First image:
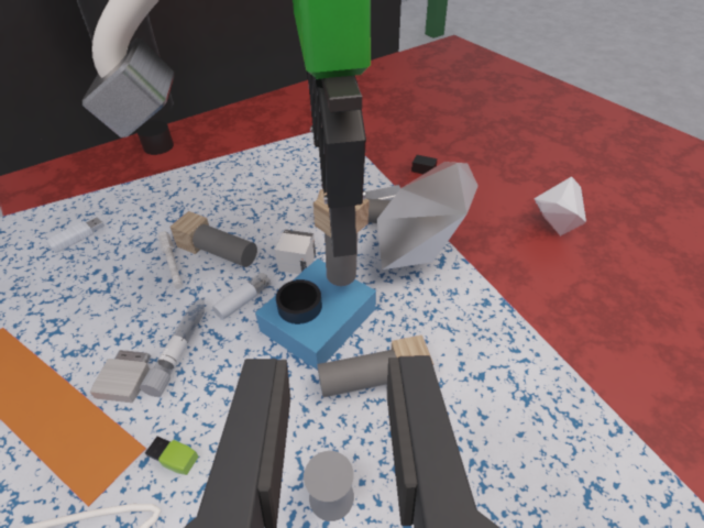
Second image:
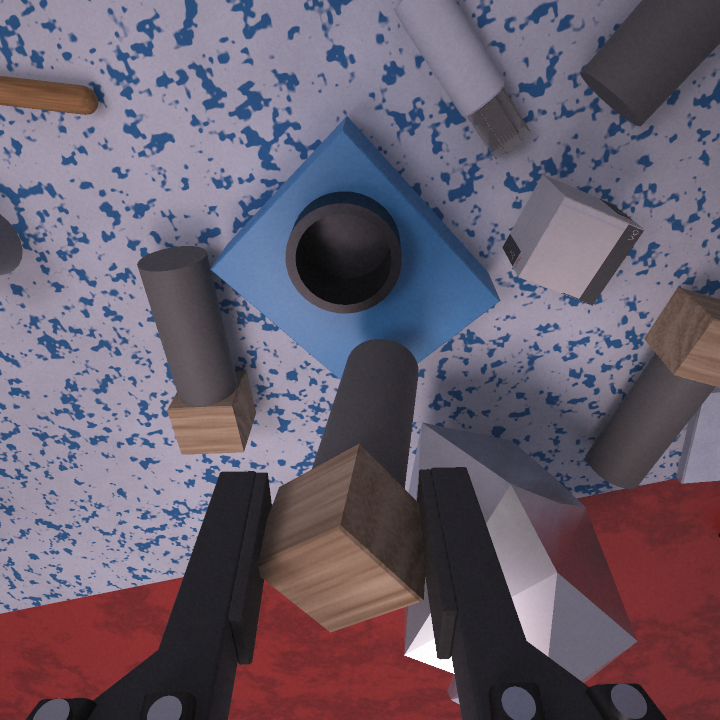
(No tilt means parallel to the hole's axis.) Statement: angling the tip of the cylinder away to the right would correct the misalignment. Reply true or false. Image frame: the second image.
false
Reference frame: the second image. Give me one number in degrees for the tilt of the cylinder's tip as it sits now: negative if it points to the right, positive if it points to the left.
-7°
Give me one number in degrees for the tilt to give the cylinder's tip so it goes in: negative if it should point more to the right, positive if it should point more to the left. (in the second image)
+7°
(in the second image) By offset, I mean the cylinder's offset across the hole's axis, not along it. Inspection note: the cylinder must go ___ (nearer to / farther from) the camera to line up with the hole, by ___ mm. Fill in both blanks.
Nearer to, 31.8 mm
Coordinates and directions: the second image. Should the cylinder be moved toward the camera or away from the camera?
toward the camera
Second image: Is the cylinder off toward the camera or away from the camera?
away from the camera
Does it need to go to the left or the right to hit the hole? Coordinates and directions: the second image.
left
